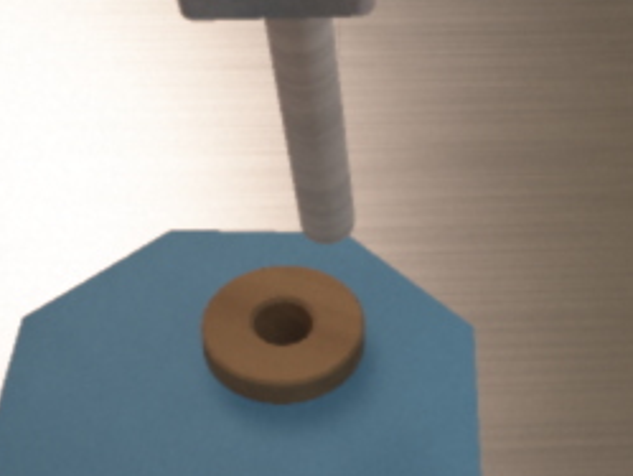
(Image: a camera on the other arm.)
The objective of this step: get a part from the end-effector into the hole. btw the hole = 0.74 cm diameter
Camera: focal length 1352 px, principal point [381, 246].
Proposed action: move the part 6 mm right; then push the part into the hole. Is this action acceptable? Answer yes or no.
No. That move goes the wrong way. Swing the part's top 4° right and 14° away from the camera, pivoting on its bottom. Shift the part 6 mm left. Then guide it straight in.
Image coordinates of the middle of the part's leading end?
[327, 221]
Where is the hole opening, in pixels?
[283, 320]
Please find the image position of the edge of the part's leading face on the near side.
[329, 244]
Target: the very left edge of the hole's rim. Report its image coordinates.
[253, 321]
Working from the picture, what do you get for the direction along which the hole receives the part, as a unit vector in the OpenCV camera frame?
[-0.02, 0.72, 0.70]
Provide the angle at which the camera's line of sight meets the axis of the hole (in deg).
43
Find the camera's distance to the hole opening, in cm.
16.9 cm
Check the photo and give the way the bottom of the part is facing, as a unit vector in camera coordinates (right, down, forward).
[0.04, 0.53, 0.85]
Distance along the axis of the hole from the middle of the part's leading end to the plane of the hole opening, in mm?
17 mm
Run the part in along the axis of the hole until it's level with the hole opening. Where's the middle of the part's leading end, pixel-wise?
[328, 322]
